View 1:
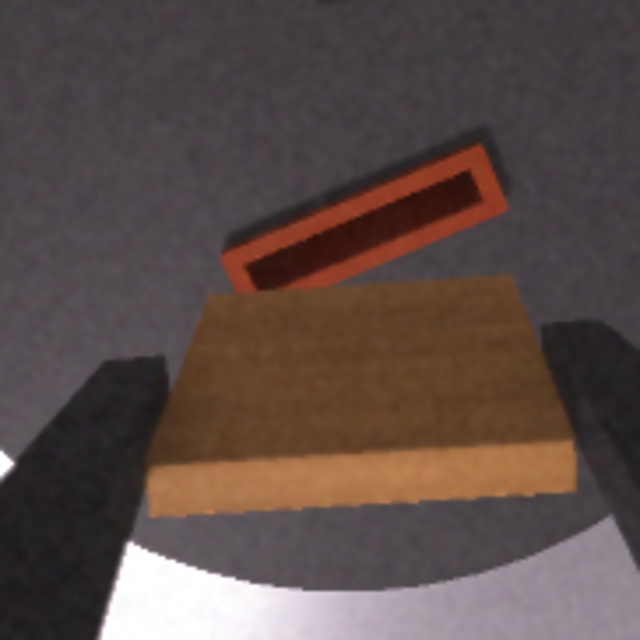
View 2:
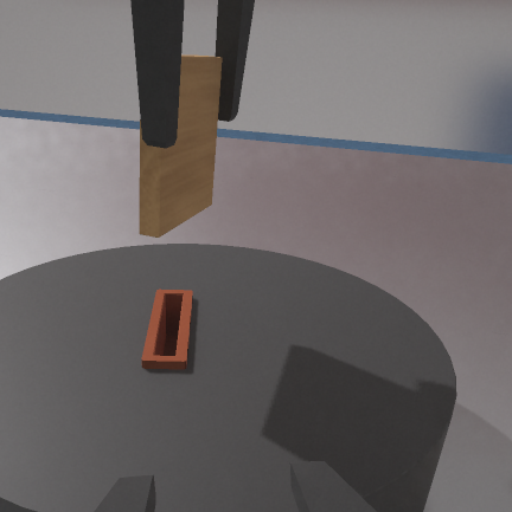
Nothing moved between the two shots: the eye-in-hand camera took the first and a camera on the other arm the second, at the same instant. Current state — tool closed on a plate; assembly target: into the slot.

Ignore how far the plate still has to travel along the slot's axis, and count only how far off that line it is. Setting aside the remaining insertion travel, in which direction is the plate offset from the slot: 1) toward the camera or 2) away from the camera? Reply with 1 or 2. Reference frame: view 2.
2
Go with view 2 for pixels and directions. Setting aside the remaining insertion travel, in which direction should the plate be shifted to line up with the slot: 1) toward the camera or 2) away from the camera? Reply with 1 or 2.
1
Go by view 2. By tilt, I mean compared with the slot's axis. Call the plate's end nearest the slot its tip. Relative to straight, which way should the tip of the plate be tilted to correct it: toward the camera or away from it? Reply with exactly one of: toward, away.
away
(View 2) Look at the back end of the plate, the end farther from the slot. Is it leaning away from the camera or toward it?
Away
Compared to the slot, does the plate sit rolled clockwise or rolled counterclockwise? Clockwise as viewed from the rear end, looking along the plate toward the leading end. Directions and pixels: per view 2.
Clockwise
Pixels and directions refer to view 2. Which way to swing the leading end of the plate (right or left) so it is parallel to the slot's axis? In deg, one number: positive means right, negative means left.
3
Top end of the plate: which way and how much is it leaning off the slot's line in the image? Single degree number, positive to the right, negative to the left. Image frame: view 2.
3°
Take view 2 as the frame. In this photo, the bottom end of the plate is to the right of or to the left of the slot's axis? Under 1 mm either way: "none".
Right
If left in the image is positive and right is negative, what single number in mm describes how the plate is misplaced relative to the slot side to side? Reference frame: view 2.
-3.2 mm
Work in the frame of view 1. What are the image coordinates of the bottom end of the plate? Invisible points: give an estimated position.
(361,303)
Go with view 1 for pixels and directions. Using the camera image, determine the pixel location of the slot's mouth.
(364,233)
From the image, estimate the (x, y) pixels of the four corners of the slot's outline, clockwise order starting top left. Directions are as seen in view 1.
(244,265), (470,168), (484,200), (260,295)
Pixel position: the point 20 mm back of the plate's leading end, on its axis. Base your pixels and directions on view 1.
(360,369)
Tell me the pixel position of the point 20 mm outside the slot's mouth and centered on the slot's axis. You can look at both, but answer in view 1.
(372,278)
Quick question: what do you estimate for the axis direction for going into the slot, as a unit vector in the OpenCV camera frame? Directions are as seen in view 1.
[-0.05, -0.26, 0.96]
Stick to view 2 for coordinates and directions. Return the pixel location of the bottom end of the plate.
(179,218)
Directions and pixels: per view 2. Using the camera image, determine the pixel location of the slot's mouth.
(169,321)
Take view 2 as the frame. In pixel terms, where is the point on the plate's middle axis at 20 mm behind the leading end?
(182,148)
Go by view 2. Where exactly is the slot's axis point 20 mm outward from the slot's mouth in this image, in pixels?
(168,264)
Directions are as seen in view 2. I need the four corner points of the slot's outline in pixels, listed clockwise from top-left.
(165,293), (183,293), (175,355), (154,354)
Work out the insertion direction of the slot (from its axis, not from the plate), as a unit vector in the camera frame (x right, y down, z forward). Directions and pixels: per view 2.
[-0.03, 0.85, 0.52]
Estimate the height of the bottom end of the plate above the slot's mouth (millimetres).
34.1
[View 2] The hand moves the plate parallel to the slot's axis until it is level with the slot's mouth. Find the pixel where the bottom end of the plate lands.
(179,319)
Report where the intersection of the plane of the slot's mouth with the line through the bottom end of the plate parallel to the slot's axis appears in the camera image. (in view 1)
(349,220)
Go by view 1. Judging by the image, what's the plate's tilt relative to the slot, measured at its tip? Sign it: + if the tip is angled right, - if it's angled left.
3°
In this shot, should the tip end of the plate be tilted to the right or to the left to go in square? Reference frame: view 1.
It should be tilted to the left.
